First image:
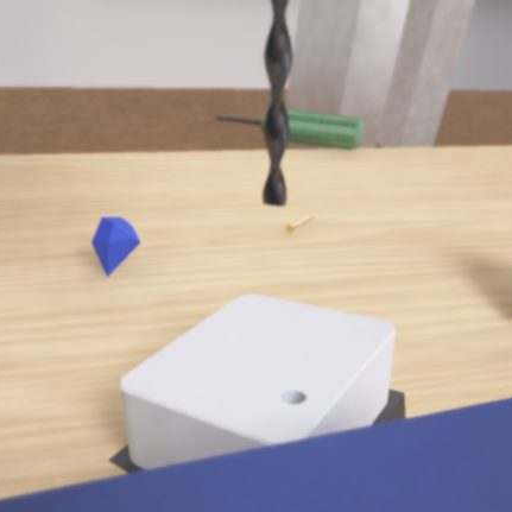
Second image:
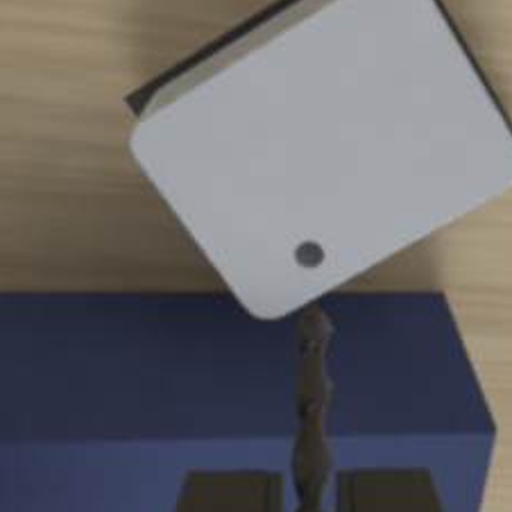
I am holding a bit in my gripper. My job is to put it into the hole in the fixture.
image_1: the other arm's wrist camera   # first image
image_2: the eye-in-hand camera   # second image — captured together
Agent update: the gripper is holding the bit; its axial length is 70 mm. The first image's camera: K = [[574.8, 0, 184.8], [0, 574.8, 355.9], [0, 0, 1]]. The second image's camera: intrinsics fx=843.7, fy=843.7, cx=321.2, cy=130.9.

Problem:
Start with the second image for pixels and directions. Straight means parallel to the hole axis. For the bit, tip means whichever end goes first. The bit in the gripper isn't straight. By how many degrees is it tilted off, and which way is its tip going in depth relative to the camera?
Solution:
5.2°, tip toward the camera

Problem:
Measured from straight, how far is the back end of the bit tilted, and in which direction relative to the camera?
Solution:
5.2°, away from the camera

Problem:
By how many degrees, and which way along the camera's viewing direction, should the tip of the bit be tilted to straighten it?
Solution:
5.2° away from the camera

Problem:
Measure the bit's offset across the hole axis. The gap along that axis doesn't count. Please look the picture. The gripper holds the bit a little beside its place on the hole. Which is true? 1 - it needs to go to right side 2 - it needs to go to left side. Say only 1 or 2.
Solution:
2

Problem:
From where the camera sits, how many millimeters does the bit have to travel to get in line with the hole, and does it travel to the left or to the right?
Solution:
1.0 mm, to the left

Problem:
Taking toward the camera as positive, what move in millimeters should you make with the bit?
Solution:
-10.1 mm

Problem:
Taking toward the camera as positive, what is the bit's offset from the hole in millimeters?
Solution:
10.1 mm
